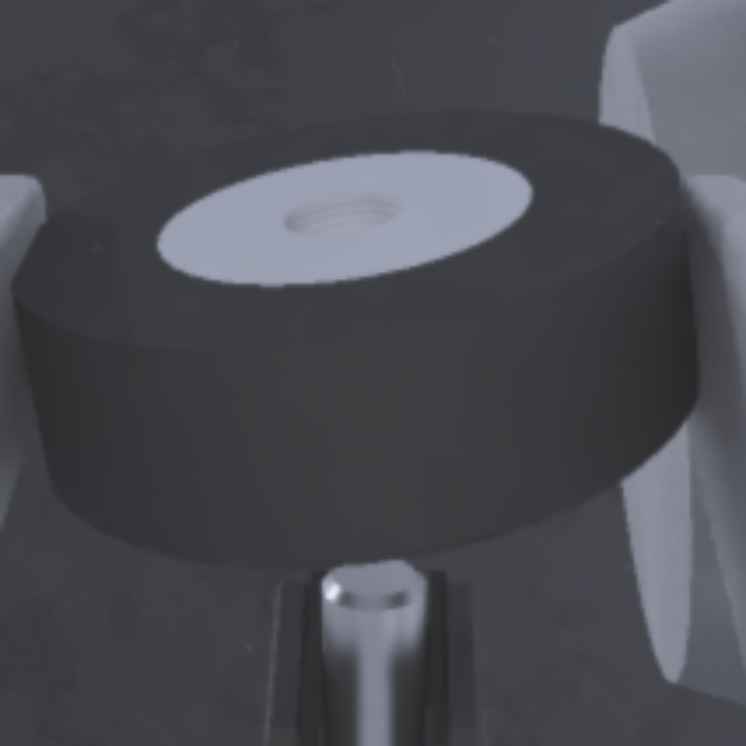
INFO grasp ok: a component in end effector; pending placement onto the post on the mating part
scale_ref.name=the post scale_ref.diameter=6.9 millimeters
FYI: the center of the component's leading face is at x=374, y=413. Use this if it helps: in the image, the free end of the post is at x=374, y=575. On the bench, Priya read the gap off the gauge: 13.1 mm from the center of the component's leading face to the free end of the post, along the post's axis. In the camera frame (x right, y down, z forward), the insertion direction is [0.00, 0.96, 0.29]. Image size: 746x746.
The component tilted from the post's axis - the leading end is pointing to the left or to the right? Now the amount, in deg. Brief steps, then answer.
Leading end at x=374, y=413
10 mm back along its center line: x=352, y=266
If it were straight, that would be at x=374, y=265
The difference has a component of 21.4 px to the left
At about 16.09 px/mm, that's 21.4 / 16.09 = 1.3 mm
Its tail end leans asin(1.3 / 10) = 7° that way, so its leading end points to the right
=> right, 7°

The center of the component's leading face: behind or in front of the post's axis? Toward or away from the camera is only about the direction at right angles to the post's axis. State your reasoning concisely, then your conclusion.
Leading end at x=374, y=413, post at x=374, y=575
Gap along the axis ≈ 13.1 mm
Pushed straight on, it lands at x=375, y=598
Its miss has a component of 22.1 px toward the viewer
Scale that way ≈ 7.43 px/mm
Offset = 22.1 / 7.43 = 3.0 mm
=> in front
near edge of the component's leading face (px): x=375, y=570
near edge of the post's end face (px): x=374, y=596
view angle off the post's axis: 62°
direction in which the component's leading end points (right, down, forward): [0.13, 0.95, 0.29]
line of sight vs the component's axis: 66°
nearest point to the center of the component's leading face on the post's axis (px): x=373, y=394
